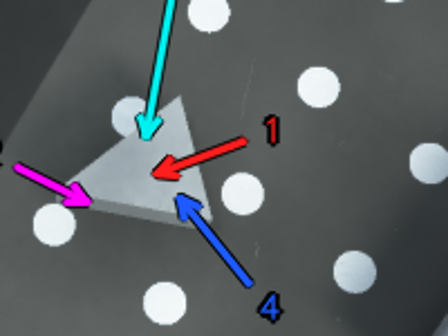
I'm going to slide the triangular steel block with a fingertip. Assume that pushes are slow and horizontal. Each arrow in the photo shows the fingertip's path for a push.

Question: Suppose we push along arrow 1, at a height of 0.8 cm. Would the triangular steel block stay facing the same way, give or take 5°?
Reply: Yes.

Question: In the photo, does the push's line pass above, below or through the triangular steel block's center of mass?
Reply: Through it

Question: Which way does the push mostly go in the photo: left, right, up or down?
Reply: left

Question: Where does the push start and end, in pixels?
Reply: From (243, 141) to (156, 173)
